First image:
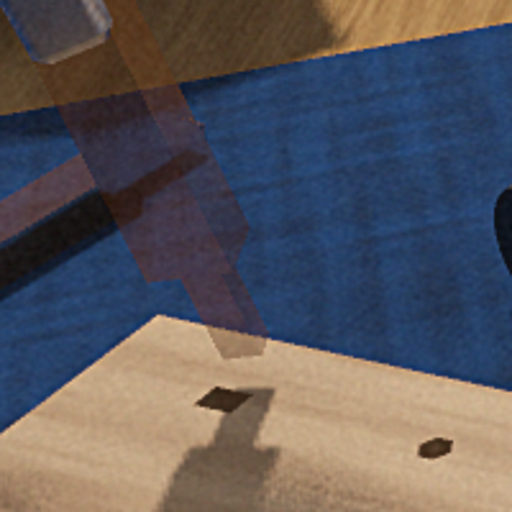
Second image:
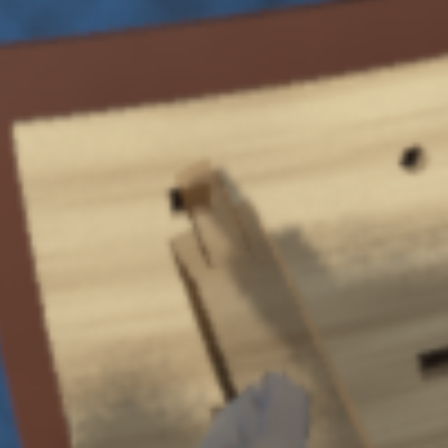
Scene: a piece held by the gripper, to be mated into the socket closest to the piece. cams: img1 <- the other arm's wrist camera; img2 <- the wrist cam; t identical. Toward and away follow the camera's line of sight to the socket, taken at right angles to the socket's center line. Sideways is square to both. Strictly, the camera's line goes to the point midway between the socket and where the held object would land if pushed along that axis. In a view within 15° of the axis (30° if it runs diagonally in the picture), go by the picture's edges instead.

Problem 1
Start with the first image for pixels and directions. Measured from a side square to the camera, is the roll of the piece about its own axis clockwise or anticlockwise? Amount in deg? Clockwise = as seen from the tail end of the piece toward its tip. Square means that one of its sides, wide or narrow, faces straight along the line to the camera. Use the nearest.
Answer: Can't tell exactly from this view: somewhere between 43° clockwise and 15° clockwise. I'd look again from closer, or from another side.
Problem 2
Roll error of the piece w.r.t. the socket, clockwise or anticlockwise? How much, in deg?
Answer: Hard to tell from this view: probably between 7° anticlockwise and 35° anticlockwise. I'd look again from closer, or from another side.
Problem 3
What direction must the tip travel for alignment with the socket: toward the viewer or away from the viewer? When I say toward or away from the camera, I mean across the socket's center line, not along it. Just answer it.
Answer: Toward
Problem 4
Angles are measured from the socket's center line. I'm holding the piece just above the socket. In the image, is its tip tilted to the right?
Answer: Yes
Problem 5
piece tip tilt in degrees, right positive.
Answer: 11
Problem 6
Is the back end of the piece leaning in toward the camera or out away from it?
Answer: toward
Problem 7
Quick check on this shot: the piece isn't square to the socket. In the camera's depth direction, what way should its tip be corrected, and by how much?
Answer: Toward the camera, 11°
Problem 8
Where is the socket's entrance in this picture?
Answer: (223, 399)
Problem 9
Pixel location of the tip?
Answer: (246, 347)
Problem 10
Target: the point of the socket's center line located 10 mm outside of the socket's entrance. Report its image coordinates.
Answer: (206, 317)
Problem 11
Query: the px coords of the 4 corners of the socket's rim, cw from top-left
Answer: (192, 404), (215, 386), (253, 394), (230, 413)
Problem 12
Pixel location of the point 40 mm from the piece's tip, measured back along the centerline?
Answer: (101, 64)
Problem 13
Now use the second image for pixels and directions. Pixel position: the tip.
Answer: (197, 175)
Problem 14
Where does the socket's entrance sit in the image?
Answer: (191, 201)
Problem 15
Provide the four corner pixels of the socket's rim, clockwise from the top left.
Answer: (167, 189), (210, 183), (214, 212), (172, 218)
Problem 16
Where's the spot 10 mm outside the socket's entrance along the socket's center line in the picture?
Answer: (205, 224)
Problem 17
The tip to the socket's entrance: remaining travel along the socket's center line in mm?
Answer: 4.0 mm
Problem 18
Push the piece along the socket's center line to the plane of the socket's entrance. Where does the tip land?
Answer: (191, 167)
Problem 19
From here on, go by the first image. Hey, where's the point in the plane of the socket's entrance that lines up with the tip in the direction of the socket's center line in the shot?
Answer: (252, 380)
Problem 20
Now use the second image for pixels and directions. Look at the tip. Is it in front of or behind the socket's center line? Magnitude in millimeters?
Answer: In front, 3.3 mm
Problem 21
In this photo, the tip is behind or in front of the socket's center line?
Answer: In front
